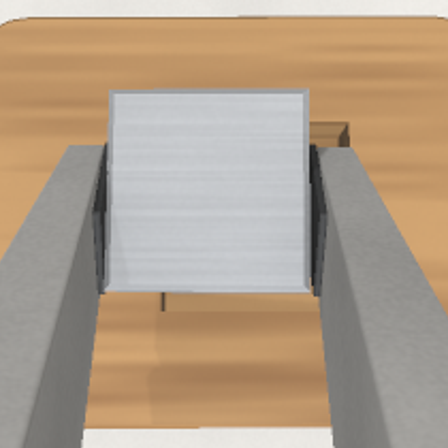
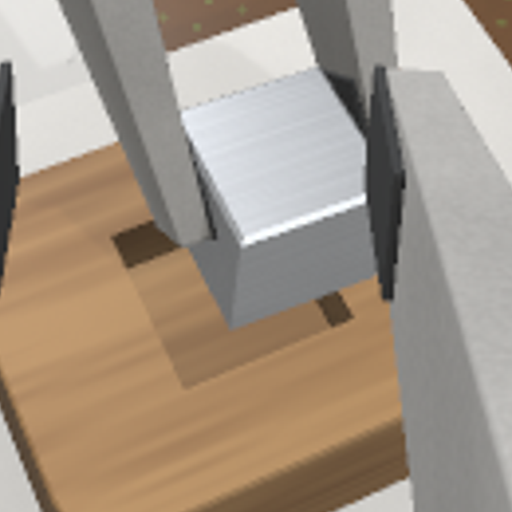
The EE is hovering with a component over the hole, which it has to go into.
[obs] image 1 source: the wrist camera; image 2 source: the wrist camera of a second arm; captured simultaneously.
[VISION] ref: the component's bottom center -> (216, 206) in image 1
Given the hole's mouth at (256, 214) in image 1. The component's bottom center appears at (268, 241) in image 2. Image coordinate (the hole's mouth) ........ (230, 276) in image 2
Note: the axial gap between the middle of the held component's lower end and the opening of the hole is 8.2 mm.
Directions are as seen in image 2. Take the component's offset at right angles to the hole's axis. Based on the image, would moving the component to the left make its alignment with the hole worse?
No

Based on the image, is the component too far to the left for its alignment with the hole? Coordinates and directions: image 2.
No

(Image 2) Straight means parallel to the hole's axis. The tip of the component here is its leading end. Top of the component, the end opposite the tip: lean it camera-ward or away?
Camera-ward

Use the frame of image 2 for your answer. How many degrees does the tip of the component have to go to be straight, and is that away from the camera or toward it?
3.5°, away from the camera

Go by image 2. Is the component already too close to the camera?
No
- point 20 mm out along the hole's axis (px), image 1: (263, 198)
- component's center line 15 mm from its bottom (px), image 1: (212, 197)
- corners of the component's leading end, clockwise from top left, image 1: (139, 128), (295, 128), (296, 288), (135, 286)
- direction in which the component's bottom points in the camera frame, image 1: [0.05, 0.18, 0.98]
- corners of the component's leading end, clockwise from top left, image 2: (171, 207), (301, 162), (368, 276), (232, 327)
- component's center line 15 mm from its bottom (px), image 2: (275, 194)
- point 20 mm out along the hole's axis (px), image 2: (234, 221)
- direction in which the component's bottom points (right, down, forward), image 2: [-0.05, 0.65, 0.76]
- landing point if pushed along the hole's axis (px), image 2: (266, 263)
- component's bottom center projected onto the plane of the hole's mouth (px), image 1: (216, 213)
